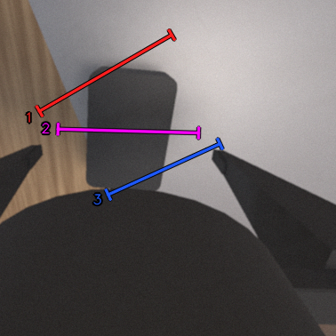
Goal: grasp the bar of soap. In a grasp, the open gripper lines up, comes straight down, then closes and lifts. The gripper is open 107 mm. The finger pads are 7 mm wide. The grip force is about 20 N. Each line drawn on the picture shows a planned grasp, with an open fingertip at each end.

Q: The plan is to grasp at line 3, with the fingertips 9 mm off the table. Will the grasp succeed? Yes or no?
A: No
